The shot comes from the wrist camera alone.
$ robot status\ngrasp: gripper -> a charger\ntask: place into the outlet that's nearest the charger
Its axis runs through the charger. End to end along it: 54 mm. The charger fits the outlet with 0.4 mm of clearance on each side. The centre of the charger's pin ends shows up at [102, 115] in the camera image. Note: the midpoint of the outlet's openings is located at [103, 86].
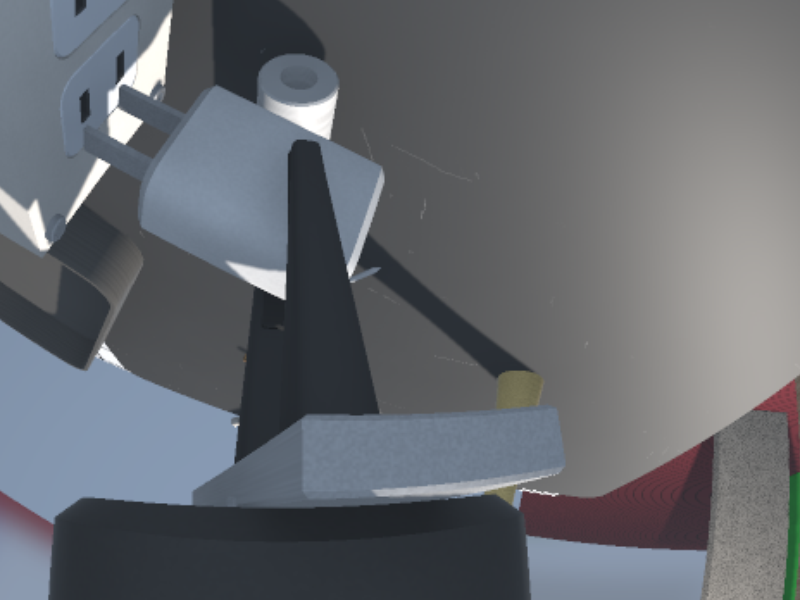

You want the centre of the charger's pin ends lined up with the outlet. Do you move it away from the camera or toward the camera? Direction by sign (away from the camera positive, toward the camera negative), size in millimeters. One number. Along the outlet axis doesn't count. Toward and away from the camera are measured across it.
0.2
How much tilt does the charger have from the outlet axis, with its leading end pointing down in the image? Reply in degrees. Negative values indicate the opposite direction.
-2
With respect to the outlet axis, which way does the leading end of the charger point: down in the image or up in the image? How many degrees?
Up, 2°
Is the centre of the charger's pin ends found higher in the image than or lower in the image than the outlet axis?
Lower
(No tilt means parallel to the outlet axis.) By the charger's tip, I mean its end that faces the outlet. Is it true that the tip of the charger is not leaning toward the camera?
No
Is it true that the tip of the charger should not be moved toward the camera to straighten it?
Yes
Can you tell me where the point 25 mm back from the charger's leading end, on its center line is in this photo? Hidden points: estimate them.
[214, 173]
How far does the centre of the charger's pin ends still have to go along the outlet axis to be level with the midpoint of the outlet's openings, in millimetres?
2.6 mm
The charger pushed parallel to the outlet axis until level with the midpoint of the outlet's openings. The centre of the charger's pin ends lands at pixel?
[91, 110]
